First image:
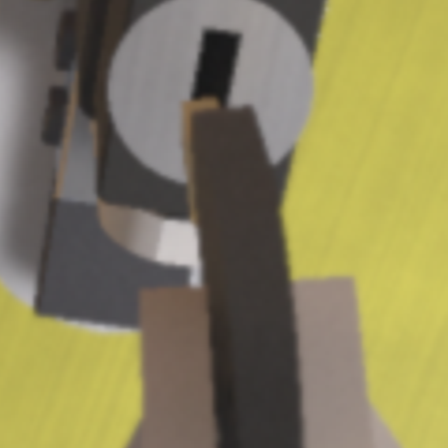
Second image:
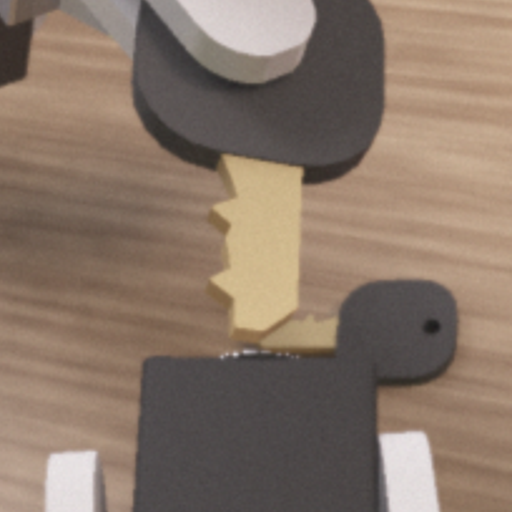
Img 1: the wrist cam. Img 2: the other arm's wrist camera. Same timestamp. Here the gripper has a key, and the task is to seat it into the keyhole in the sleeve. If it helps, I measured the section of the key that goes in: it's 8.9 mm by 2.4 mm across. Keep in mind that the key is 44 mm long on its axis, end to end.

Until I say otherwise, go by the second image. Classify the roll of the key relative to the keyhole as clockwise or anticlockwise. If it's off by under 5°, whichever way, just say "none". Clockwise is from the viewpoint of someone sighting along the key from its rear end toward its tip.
Anticlockwise

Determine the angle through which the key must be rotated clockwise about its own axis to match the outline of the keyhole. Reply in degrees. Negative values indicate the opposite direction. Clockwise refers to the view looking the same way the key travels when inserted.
+14

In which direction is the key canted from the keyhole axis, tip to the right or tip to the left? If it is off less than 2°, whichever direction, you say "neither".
neither

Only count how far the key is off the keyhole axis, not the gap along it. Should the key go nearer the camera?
Yes

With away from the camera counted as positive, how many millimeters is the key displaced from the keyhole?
1 mm

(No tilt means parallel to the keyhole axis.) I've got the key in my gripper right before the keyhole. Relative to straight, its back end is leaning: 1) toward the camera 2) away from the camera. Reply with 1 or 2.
1

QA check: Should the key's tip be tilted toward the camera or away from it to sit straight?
The tip should be tilted 2° toward the camera.

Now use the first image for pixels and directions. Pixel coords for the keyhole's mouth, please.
(211, 90)

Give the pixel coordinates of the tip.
(199, 144)

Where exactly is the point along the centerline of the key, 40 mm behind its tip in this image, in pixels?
(264, 419)

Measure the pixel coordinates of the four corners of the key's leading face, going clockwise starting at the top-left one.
(180, 128), (215, 125), (217, 160), (183, 164)

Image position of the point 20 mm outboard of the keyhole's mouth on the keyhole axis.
(227, 202)

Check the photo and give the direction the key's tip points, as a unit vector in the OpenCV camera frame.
[-0.11, -0.49, 0.86]

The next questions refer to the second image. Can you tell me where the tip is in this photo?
(246, 335)

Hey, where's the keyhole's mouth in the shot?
(260, 395)

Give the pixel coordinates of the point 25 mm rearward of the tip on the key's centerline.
(257, 114)

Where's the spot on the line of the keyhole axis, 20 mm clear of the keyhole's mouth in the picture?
(266, 213)

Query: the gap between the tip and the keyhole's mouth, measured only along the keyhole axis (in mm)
7 mm

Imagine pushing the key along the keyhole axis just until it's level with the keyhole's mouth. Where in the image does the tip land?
(244, 400)

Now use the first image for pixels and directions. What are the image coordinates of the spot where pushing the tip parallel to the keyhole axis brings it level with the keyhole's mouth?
(194, 108)
